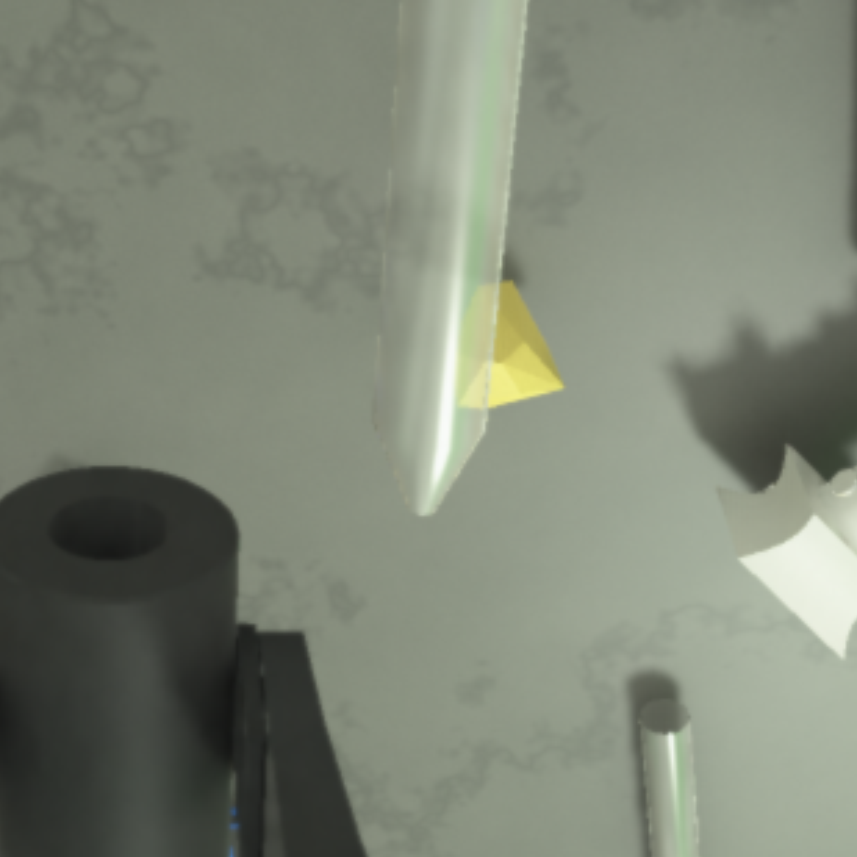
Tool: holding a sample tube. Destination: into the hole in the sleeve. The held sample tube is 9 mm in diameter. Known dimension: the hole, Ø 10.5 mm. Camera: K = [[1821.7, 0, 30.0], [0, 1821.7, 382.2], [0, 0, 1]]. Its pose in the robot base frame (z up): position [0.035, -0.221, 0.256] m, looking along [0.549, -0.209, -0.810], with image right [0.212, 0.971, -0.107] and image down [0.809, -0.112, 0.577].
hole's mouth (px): (109, 527)
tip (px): (421, 508)
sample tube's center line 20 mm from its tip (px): (439, 287)
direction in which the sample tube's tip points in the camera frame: [0.03, 0.89, 0.45]
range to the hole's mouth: 15.6 cm
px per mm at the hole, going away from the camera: 6.2
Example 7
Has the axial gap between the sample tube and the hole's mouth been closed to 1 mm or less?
no
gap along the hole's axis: 3.1 mm
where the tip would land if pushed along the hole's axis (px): (418, 540)
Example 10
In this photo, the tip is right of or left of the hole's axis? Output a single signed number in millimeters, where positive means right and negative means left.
26.0
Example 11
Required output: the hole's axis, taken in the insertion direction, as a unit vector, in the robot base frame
[0.97, -0.17, 0.14]
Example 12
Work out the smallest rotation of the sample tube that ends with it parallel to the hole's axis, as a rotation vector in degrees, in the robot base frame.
[0, 0, 0]
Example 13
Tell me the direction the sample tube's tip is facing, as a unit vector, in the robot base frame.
[0.97, -0.17, 0.14]
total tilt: 0°
